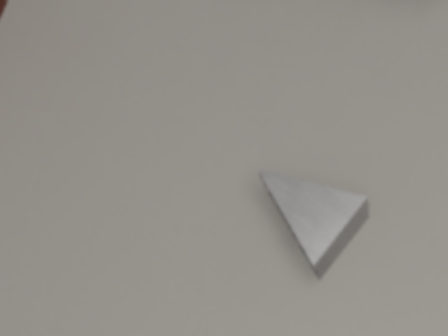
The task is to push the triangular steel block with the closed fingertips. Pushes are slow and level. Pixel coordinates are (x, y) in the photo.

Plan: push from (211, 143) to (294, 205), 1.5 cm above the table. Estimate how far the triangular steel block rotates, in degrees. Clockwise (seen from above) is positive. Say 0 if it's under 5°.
0
